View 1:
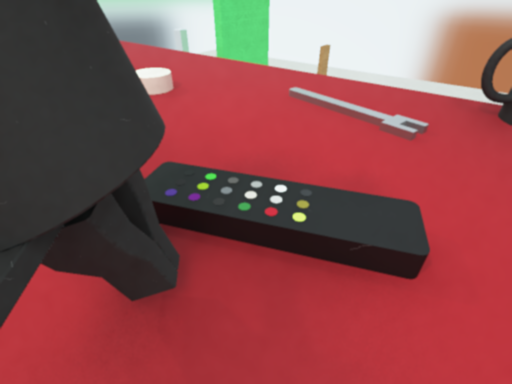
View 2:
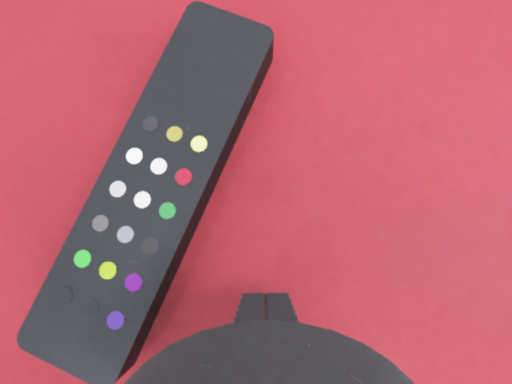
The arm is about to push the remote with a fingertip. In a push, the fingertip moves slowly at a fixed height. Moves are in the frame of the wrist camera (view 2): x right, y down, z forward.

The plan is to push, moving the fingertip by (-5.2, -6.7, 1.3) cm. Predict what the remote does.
It slides along with almost no turn.

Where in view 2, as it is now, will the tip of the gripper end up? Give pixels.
(149, 158)

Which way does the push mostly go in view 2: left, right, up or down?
up

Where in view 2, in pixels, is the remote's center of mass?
(161, 178)

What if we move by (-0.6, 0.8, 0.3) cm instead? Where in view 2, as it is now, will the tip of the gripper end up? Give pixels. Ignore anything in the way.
(250, 333)

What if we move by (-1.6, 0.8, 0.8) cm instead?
(229, 328)

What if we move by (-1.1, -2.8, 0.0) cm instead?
(239, 249)

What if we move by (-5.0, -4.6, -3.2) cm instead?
(105, 209)
